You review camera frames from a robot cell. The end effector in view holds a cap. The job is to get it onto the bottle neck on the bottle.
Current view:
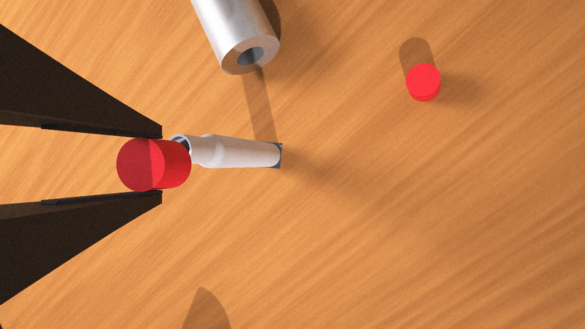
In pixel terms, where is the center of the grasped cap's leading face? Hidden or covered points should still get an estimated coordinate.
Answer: x=170, y=164
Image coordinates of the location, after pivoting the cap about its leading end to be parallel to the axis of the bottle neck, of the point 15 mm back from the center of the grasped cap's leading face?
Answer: x=137, y=164
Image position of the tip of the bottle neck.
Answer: x=178, y=148
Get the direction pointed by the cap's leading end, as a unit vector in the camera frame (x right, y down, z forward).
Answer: [0.21, -0.01, 0.98]
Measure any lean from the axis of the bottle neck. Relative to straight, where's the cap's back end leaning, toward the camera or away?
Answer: It's leaning toward the camera.
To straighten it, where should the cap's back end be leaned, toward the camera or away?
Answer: It should be leaned away from the camera.
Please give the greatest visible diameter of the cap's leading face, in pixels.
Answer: 47 px
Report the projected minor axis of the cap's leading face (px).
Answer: 43 px
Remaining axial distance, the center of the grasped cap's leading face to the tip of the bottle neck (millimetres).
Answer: 10.3 mm
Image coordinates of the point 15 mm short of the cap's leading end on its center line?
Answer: x=141, y=164
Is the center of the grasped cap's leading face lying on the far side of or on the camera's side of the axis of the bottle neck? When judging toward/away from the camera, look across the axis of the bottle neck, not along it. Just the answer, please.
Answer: Camera's side
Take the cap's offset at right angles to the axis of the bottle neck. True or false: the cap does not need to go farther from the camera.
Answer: False
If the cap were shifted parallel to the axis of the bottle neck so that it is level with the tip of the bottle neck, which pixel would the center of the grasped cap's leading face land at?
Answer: x=188, y=164
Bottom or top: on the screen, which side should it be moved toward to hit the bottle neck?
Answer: top
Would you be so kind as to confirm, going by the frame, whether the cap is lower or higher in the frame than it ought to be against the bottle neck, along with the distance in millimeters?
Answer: Lower, 5.3 mm
